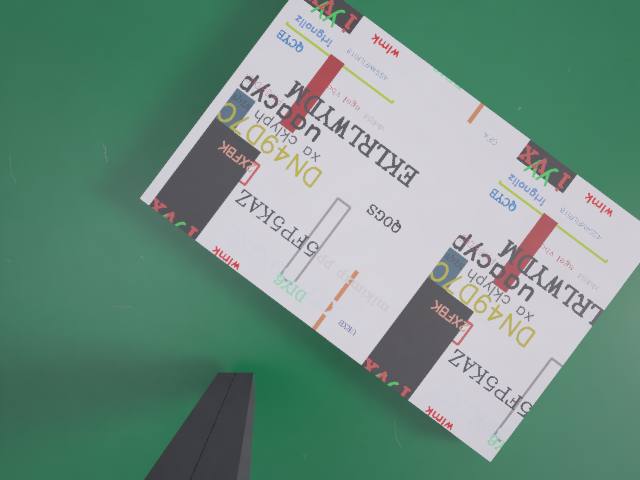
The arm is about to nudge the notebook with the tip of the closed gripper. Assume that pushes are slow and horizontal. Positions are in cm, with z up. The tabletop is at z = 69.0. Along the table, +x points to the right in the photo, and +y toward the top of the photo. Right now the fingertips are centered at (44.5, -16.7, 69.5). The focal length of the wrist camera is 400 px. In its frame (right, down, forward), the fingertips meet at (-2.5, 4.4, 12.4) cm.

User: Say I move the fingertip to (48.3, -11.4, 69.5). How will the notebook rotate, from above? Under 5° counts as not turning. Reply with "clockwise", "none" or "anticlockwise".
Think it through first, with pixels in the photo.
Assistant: The push goes from (237, 382) to (361, 210).
In the photo, it goes mostly up.
The center of mass is at (395, 218).
The push's line passes left of the center of mass.
Pushing up, left of the center of mass, turns it clockwise.
Answer: clockwise
